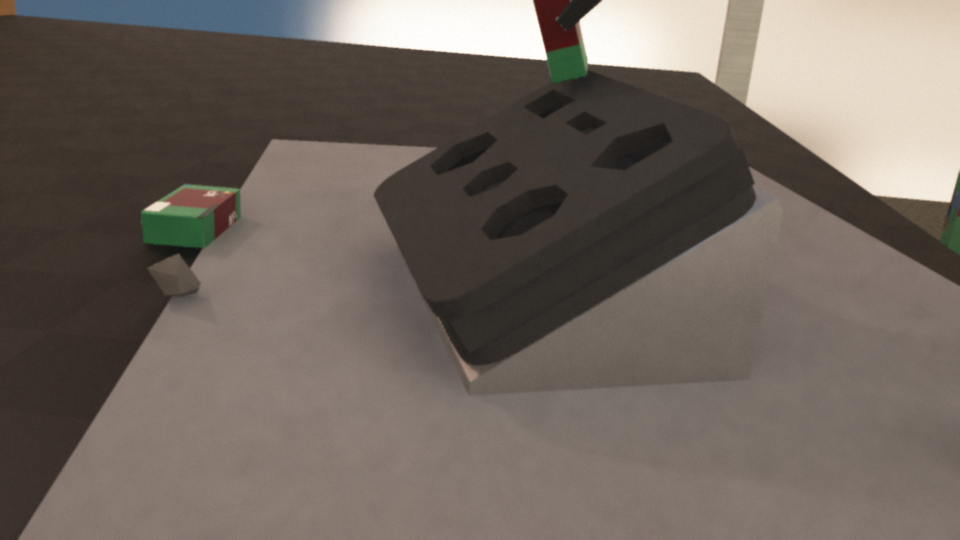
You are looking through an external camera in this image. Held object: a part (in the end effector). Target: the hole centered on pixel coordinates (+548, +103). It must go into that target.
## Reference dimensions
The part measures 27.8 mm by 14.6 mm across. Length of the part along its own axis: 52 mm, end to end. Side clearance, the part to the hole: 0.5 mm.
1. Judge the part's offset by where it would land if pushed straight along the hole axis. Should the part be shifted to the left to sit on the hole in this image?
Yes
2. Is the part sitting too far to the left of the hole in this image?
No
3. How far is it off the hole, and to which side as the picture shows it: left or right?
14.5 mm to the right
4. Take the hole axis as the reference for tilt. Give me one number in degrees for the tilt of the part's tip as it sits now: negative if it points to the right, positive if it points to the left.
+11.3°
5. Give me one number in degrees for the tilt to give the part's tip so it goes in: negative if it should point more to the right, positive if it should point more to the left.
-11.3°
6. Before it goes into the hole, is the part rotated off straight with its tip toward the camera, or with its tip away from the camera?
It's rotated with its tip toward the camera.
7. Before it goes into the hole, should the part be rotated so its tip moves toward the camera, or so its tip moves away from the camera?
It should be rotated so its tip moves away from the camera.
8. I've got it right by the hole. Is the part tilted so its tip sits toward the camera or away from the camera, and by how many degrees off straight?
Tip toward the camera, 2.6°
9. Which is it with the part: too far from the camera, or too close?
Too far from the camera, 5.5 mm.
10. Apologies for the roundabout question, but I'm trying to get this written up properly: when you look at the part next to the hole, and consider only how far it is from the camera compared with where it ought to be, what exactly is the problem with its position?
It's too far from the camera
